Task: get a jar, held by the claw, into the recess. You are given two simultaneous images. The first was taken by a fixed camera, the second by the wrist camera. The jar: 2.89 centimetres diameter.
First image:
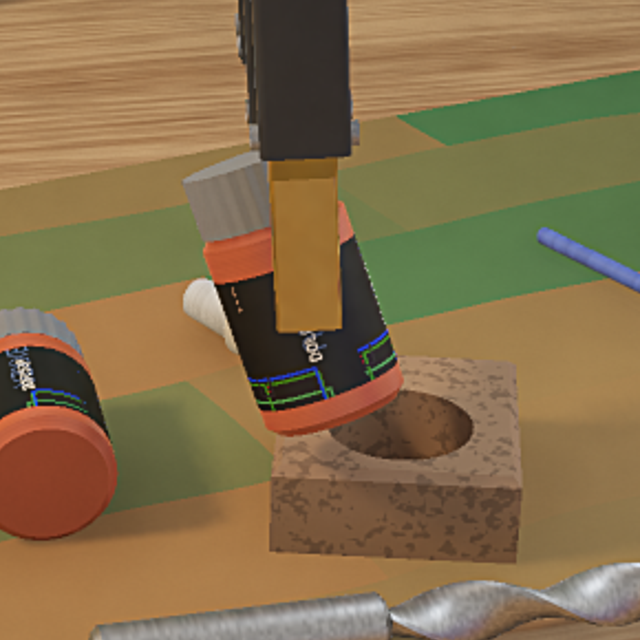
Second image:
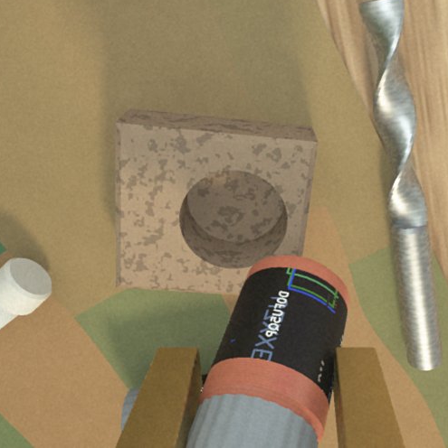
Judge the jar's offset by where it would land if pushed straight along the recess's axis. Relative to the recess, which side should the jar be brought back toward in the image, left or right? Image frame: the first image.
Right
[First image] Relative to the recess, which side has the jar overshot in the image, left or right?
Left
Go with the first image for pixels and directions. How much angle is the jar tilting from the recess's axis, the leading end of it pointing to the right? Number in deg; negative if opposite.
21
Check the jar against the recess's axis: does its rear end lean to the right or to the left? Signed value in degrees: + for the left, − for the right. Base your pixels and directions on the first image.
21
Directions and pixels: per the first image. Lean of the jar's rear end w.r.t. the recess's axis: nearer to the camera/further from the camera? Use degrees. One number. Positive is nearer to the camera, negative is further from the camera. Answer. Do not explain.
-15
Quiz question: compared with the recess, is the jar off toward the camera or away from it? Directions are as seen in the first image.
Toward it
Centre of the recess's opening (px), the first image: (400, 424)
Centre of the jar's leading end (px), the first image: (338, 412)
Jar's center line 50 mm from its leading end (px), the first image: (253, 172)
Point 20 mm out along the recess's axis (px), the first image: (404, 337)
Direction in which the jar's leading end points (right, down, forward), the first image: [0.32, 0.92, 0.23]
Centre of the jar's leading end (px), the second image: (299, 286)
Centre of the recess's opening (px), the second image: (233, 221)
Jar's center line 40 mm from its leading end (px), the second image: (258, 424)
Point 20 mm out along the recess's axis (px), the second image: (230, 253)
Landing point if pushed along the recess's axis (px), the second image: (296, 265)
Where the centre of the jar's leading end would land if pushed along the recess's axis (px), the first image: (335, 467)
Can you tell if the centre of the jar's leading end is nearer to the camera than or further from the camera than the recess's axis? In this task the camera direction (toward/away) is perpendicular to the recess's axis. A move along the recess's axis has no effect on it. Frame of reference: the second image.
Further
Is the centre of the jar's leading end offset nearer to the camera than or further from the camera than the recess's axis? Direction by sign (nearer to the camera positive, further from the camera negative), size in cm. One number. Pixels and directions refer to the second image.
-1.47
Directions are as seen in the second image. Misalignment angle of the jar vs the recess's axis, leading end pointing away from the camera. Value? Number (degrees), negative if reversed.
-20
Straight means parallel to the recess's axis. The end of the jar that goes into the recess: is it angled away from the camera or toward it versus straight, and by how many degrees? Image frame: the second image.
Toward the camera, 20°
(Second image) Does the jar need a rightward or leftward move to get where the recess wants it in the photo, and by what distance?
Leftward, 17.8 mm
